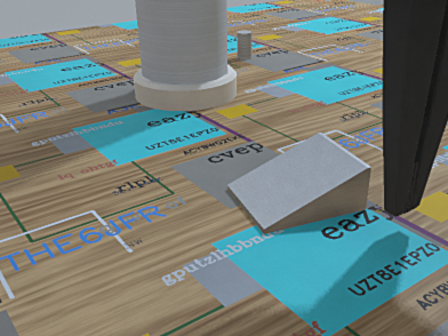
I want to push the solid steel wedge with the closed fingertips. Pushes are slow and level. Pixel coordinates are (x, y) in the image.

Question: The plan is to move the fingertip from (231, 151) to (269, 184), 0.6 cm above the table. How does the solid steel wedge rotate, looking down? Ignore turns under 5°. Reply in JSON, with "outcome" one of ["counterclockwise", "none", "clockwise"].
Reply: {"outcome": "counterclockwise"}
